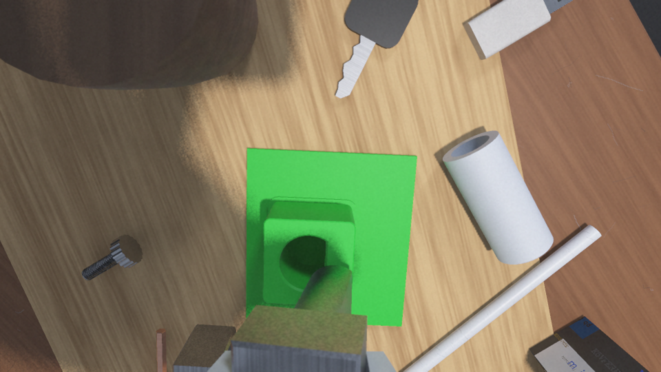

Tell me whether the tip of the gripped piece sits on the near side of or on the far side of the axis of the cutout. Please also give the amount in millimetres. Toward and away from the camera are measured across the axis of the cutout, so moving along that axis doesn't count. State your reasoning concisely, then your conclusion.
Tip at (335, 291), cutout at (308, 263)
Gap along the axis ≈ 3.4 mm
Pushed straight in, it lands at (335, 287)
Its miss has a component of 22.2 px to the far side
Scale that way ≈ 2.36 px/mm
Offset = 22.2 / 2.36 = 9.4 mm
Answer: Far side, 9.4 mm
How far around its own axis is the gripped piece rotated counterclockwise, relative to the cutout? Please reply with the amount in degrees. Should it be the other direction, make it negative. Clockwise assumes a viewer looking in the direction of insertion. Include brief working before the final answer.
Across its tip, its midline runs from (316, 289) to (355, 292)
Matched to the cutout, that would run from (316, 288) to (355, 293)
So it's rolled about 2° counterclockwise
Answer: 2
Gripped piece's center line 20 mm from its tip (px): (326, 316)
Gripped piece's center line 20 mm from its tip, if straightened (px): (336, 318)
